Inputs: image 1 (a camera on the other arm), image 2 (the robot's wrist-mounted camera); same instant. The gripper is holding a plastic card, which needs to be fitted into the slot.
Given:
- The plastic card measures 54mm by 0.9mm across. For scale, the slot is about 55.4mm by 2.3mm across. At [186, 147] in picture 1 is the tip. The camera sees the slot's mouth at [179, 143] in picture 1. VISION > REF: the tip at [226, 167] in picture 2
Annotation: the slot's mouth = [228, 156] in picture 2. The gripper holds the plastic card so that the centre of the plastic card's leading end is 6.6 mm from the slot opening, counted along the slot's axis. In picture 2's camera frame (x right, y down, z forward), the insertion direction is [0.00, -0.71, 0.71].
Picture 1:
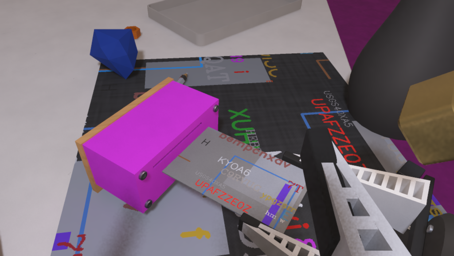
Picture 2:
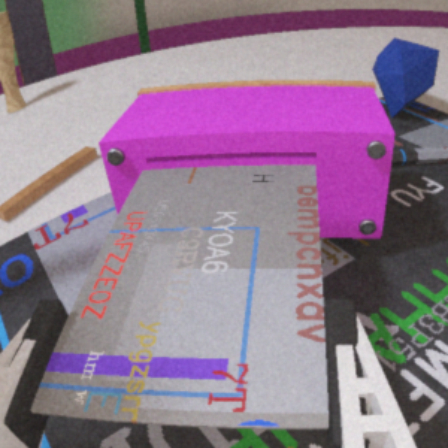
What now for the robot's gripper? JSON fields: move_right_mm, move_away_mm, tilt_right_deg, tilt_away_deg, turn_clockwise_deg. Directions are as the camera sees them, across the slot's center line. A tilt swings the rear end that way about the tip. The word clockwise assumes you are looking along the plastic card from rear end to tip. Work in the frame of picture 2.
{"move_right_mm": -0.3, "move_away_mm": -0.3, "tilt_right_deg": 0, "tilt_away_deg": 0, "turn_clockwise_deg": 0}
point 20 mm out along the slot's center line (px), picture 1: [202, 155]
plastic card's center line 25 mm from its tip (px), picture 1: [216, 162]
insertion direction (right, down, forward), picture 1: [-0.85, -0.37, 0.37]
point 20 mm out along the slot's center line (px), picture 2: [219, 188]
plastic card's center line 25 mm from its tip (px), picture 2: [214, 212]
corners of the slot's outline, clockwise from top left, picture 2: [145, 157], [316, 152], [315, 158], [147, 163]
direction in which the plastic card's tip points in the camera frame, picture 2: [0.00, -0.71, 0.70]
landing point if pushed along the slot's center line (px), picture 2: [229, 157]
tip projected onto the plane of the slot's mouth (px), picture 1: [179, 144]
